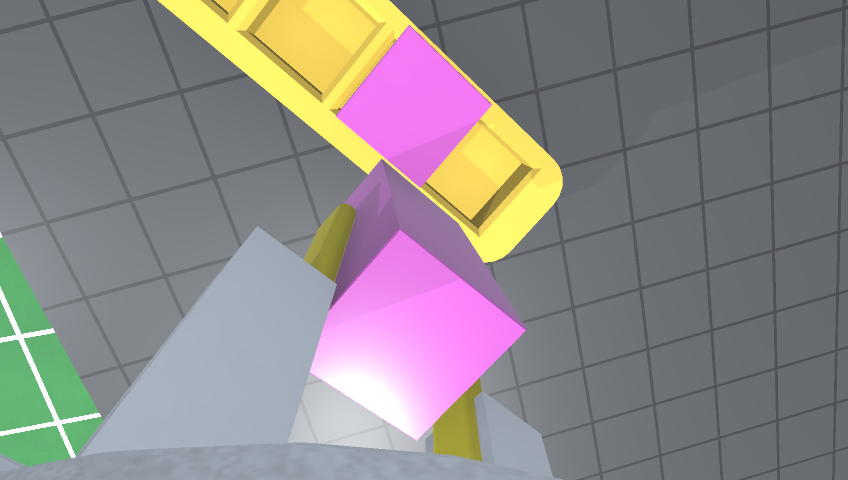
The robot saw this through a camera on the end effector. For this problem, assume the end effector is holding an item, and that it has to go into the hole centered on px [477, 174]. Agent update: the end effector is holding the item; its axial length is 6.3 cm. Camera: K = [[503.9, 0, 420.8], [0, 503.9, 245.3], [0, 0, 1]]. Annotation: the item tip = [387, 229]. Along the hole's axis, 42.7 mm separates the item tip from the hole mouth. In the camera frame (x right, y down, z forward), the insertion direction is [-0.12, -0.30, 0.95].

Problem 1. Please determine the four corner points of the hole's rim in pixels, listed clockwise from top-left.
[475, 113], [534, 169], [479, 230], [419, 179]
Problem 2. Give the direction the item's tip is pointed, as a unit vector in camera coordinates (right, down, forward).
[-0.12, -0.33, 0.94]
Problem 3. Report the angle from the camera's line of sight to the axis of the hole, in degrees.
16°
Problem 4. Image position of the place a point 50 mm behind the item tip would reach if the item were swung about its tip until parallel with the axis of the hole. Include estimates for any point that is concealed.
[402, 299]
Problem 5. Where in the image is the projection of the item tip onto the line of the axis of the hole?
[511, 197]
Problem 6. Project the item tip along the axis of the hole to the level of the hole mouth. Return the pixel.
[381, 198]
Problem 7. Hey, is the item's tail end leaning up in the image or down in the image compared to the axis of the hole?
down
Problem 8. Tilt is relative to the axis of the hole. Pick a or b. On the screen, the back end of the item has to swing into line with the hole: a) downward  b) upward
b
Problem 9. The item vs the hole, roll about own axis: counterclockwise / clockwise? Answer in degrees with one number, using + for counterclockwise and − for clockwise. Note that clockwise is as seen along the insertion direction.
0
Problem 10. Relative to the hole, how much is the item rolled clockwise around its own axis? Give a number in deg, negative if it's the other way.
0
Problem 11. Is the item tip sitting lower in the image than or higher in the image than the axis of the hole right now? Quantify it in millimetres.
lower, 8.3 mm
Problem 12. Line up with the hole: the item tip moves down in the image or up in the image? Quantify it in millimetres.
up, 8.3 mm
